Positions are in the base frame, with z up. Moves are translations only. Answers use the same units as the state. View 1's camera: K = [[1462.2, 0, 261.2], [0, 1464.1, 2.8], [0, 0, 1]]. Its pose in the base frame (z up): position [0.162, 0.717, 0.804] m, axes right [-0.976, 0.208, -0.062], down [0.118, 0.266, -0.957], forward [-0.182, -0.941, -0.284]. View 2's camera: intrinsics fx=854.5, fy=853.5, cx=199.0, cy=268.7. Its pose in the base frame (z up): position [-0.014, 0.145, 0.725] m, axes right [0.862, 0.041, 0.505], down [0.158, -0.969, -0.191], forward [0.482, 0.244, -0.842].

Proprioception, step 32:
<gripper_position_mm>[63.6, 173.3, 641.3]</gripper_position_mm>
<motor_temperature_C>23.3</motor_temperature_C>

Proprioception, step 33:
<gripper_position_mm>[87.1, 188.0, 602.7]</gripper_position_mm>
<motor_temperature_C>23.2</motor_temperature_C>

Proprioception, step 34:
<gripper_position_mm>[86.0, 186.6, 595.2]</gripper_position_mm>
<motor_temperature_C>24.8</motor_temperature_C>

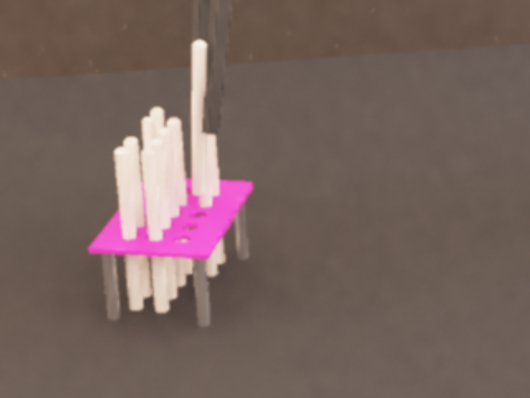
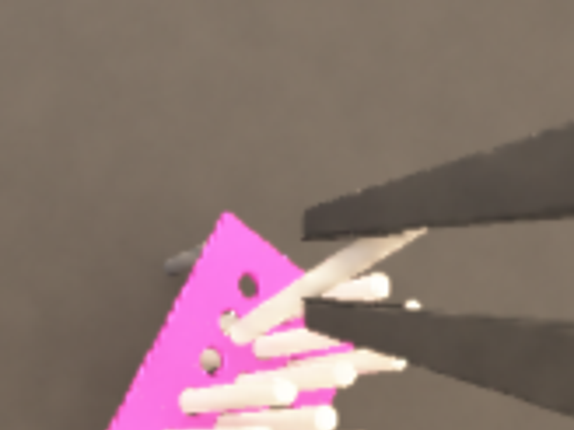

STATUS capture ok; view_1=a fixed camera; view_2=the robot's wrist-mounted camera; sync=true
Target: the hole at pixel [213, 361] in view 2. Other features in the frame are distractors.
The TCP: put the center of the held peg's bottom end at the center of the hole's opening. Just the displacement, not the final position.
[0.4, -4.7, -11.0]

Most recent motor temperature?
24.8 C

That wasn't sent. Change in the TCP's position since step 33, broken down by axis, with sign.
[-1.1, -1.4, -7.5]

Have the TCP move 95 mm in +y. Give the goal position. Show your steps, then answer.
Now at [86.0, 186.6, 595.2]
Move by [0.0, 95.0, 0.0]
x: 86.0 + 0.0 = 86.0
y: 186.6 + 95.0 = 281.6
z: 595.2 + 0.0 = 595.2
So: [86.0, 281.6, 595.2]
